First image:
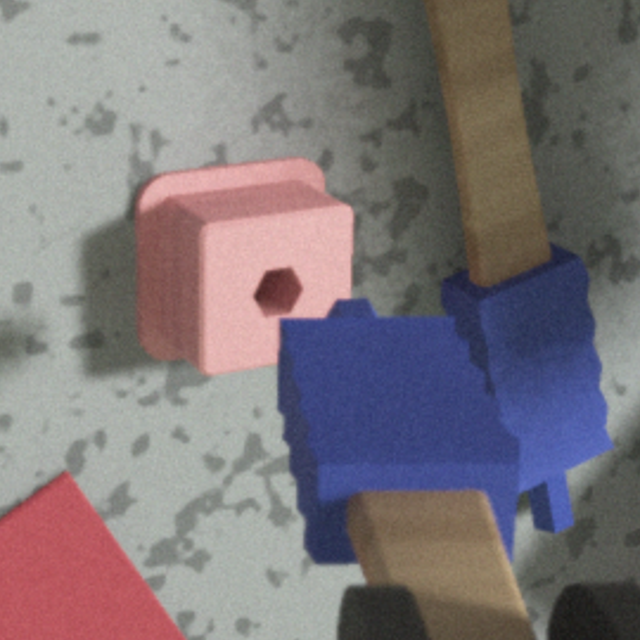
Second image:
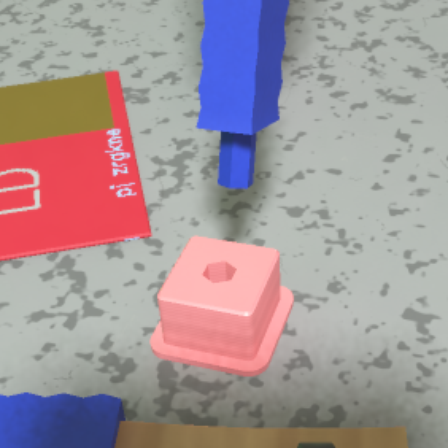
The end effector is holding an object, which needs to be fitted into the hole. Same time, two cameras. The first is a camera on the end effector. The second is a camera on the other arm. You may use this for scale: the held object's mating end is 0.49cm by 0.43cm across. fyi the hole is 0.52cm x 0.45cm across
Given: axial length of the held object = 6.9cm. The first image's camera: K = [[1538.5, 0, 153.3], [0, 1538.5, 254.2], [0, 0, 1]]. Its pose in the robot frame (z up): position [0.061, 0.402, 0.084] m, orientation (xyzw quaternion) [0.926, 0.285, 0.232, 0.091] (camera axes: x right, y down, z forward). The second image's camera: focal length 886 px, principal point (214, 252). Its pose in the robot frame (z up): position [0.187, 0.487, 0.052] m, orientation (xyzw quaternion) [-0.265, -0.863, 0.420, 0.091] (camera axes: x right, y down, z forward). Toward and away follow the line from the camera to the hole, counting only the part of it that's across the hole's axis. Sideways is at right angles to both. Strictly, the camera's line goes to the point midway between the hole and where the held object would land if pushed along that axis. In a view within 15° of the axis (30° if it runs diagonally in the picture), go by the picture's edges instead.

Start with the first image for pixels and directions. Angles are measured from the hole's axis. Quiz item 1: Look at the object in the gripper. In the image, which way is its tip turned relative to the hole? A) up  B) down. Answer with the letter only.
A

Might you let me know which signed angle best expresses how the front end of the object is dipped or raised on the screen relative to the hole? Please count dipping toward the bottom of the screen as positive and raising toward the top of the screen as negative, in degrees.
-14°

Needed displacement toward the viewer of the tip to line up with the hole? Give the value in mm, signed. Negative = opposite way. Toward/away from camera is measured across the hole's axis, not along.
-2.8

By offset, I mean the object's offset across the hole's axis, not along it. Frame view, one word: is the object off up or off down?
up

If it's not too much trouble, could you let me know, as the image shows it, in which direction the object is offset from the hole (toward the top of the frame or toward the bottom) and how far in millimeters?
Toward the top of the frame, 1.5 mm

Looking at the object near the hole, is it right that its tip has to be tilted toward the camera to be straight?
Yes

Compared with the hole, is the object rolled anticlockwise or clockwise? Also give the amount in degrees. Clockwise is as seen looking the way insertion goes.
0°
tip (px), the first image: (350, 321)
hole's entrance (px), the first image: (278, 292)
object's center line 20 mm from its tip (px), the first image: (388, 430)
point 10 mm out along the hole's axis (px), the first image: (331, 330)
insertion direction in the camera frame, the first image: [-0.38, -0.30, 0.88]
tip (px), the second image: (235, 184)
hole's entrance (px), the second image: (219, 272)
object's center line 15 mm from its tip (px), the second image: (242, 74)
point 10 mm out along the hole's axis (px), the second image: (215, 218)
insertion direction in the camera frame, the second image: [0.06, 0.77, 0.63]
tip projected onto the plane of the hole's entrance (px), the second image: (240, 270)
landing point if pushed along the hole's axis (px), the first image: (266, 263)

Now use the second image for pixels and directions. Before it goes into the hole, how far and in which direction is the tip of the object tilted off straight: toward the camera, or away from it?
21° toward the camera

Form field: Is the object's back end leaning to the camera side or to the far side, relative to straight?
The back end leans 21° to the far side.
